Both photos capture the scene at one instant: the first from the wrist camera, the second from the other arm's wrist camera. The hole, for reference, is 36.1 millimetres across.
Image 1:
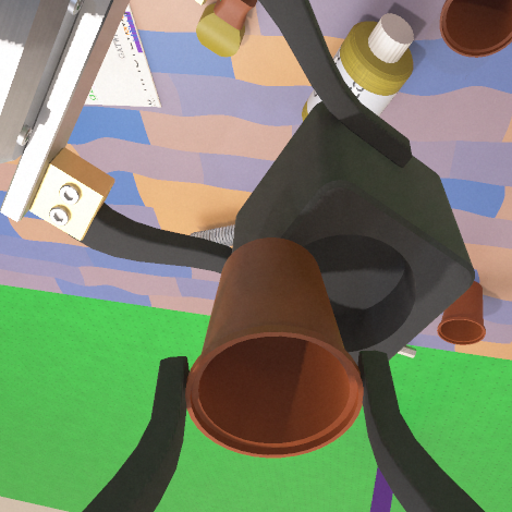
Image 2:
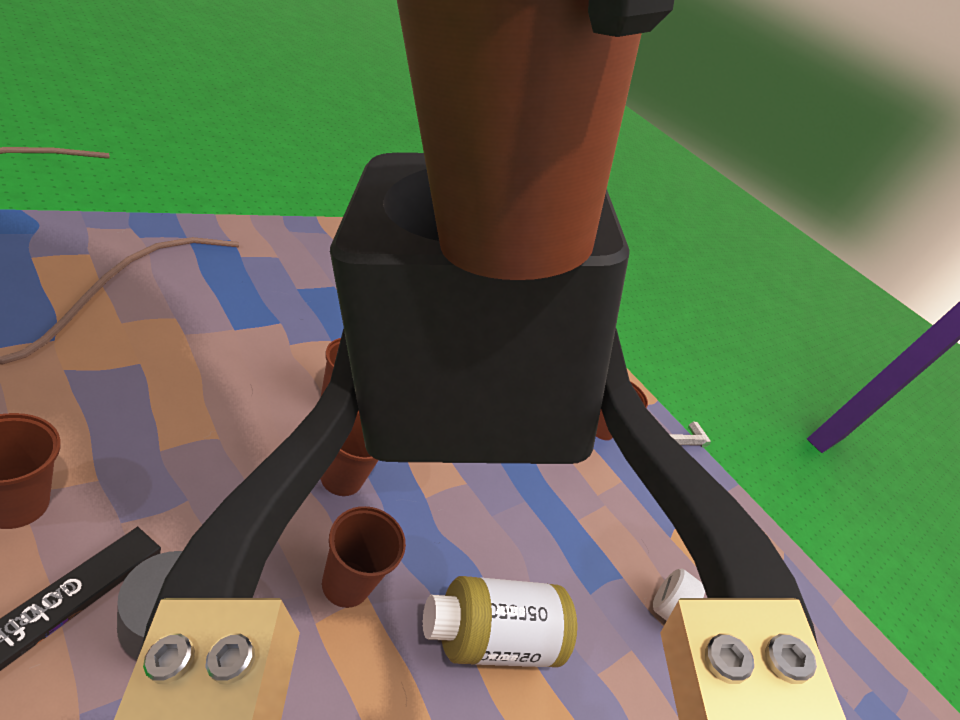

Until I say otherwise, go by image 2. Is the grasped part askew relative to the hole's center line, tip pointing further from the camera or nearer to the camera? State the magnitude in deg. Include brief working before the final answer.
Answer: If it were straight, the grasped part would be seen about 62° from end-on
It's seen about 64° from end-on
Its rear end leans 64 - 62 = 2° further from the camera, so its tip points nearer to the camera
Answer: 2° nearer

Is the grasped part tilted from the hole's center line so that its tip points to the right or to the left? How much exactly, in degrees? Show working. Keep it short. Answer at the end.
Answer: Tip at (516, 241)
30 mm back along its center line: (521, 29)
If it were straight, that would be at (525, 30)
The difference has a component of 4.6 px to the left
At about 7.78 px/mm, that's 4.6 / 7.78 = 0.6 mm
Its rear end leans asin(0.6 / 30) = 1° that way, so its tip points to the right
Answer: 1° right

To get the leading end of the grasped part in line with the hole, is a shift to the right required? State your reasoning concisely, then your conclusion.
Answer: Tip at (516, 241), hole at (481, 198)
Gap along the axis ≈ 0.6 mm
Pushed straight in, it lands at (516, 244)
Its miss has a component of 35.6 px to the right
Scale that way ≈ 5.78 px/mm
Offset = 35.6 / 5.78 = 6.2 mm
Answer: no

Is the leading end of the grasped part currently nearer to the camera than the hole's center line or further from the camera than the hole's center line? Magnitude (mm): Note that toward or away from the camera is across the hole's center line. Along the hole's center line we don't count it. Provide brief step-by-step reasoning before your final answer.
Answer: Image 2: tip at (516, 241), hole at (481, 198)
Image 1: tip at (270, 281), hole at (342, 298)
Let g be the gap along the axis, d the offset away from image 2's camera, and s the offset to the right in image 2
s ≈ 6.2 mm
In image 2 it looks -6.7 mm out along the axis: 0.91 g + 0.41 d - 0.01 s = -6.7
In image 1 it looks -16.8 mm across the axis (right is positive): 0.71 d - 0.71 s = -16.8
Solving: g = 0.6 mm, d = -17.5 mm
Answer: 17.5 mm nearer
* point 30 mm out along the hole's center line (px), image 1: (350, 380)
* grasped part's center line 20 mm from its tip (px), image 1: (272, 333)
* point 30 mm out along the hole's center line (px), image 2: (482, 11)
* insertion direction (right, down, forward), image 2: [0.00, 0.77, 0.64]
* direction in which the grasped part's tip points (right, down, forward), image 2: [0.02, 0.79, 0.61]
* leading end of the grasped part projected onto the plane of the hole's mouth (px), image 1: (270, 280)

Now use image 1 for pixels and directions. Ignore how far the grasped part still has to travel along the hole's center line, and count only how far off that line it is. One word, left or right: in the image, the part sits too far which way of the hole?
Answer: left

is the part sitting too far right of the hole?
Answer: no
